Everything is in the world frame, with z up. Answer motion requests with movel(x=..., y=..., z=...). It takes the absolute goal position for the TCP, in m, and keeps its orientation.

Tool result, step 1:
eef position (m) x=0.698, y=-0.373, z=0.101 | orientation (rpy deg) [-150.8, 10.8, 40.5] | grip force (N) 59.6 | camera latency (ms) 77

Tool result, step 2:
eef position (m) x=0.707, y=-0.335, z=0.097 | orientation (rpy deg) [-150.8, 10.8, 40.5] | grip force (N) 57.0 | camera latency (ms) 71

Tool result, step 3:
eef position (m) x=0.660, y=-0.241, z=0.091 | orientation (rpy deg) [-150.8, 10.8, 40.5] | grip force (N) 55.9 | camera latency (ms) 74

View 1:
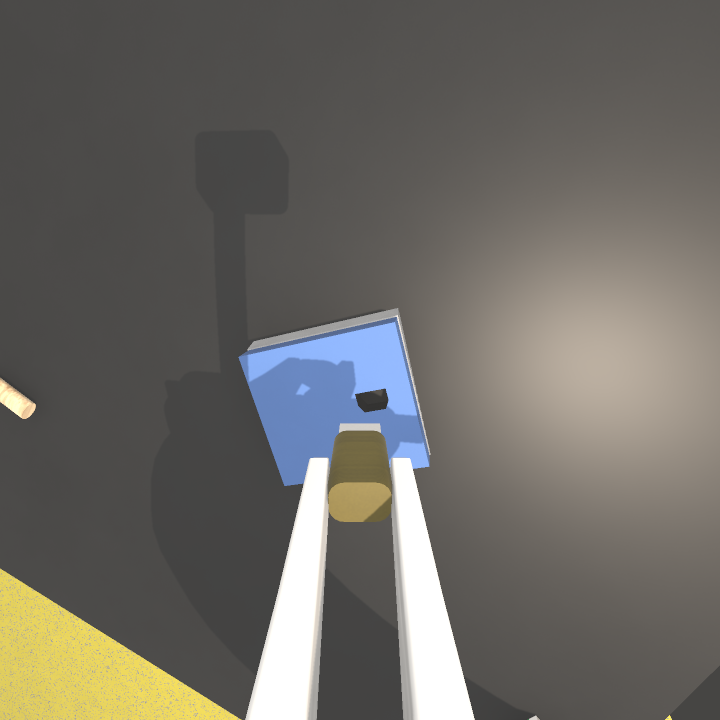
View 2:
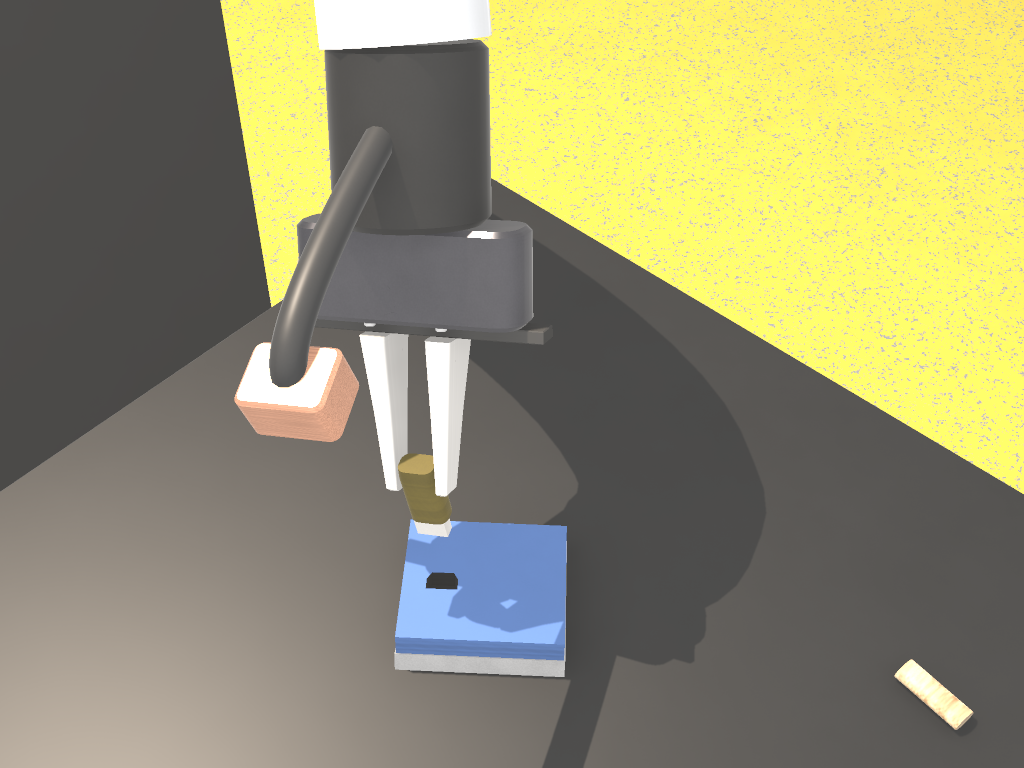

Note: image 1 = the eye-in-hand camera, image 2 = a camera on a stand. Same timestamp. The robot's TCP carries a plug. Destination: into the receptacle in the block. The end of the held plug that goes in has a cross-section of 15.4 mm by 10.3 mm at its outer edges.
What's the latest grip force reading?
55.9 N
